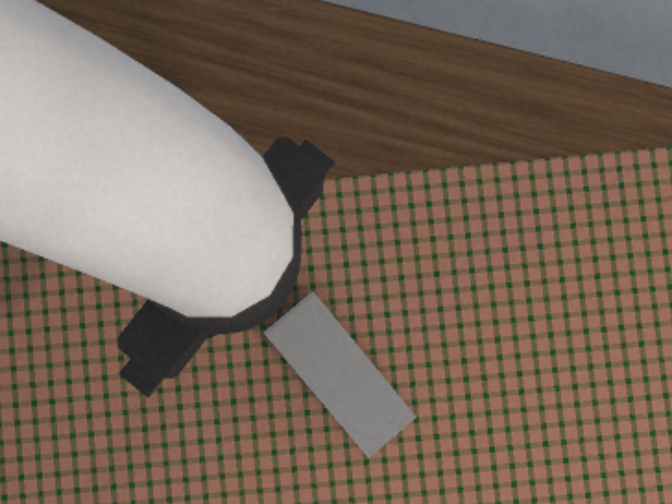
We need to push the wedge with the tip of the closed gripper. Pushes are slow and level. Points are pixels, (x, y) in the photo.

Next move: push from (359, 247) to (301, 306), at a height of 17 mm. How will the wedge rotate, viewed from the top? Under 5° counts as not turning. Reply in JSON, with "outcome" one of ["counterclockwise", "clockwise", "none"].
{"outcome": "counterclockwise"}
